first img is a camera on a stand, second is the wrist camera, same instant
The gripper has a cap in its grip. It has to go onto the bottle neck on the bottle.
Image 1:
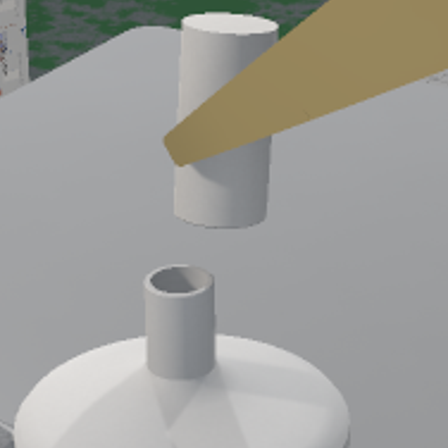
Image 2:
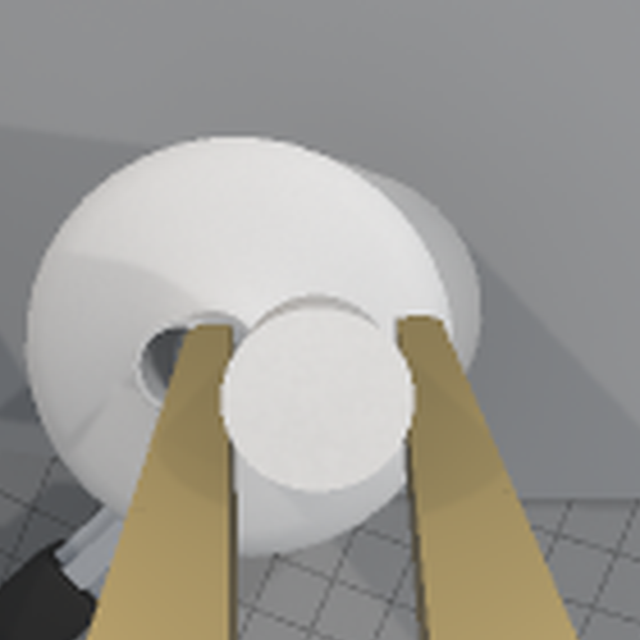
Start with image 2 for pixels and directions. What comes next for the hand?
Tilt the cap's rear end 9.1 degrees left, pivoting on its leading end. Shift the cap 14 mm left and 1 mm down in the image. Then push it straight on.
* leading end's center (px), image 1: (220, 214)
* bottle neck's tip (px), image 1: (179, 280)
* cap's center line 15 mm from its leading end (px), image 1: (225, 120)
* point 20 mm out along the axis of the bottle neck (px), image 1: (176, 157)
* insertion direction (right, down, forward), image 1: [-0.02, 0.90, 0.44]
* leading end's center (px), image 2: (316, 367)
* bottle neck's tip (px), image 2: (181, 368)
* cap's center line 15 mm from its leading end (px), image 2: (316, 381)
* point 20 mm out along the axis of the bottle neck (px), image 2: (124, 388)
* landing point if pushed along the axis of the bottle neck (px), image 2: (323, 363)
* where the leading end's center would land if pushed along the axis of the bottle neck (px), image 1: (220, 240)
